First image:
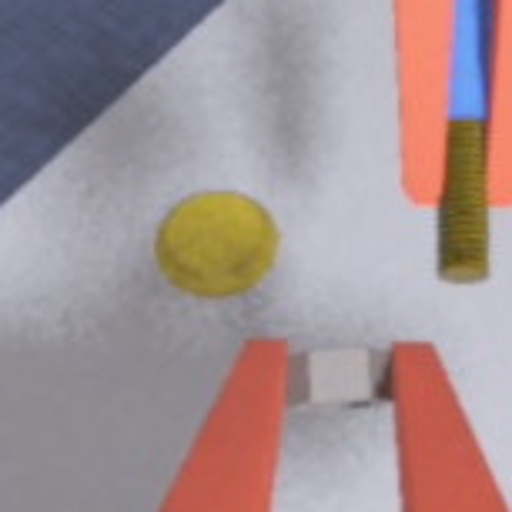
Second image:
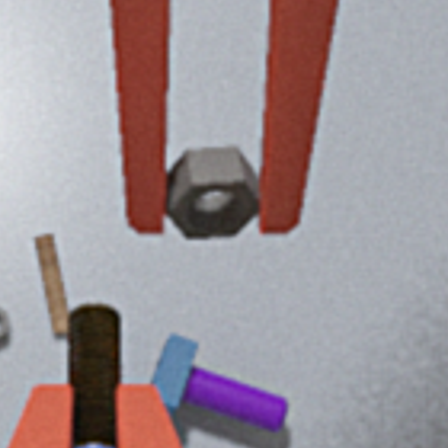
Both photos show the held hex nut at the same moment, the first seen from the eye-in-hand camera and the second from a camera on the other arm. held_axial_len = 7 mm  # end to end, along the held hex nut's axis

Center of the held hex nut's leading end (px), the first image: (337, 354)
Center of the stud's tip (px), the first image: (463, 277)
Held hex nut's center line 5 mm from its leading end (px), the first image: (339, 391)
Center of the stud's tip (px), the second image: (94, 315)
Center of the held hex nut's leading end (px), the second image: (214, 212)
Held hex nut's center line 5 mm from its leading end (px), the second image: (210, 186)
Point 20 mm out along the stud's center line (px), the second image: (94, 205)
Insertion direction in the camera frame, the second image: [0.00, 0.86, -0.51]
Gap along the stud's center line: 13.0 mm
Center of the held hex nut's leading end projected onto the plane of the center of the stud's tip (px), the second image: (219, 287)
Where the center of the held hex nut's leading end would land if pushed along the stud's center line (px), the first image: (339, 260)
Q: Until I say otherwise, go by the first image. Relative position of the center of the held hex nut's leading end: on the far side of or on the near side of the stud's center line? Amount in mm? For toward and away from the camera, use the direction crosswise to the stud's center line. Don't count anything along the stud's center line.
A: 8.4 mm to the near side
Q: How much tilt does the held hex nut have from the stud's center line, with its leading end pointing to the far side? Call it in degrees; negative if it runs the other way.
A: -3.6
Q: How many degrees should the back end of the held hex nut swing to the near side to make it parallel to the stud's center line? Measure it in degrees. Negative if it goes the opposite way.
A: +3.6
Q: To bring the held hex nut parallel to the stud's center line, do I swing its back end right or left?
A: Left
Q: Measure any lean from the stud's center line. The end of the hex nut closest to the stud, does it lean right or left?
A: It leans left.
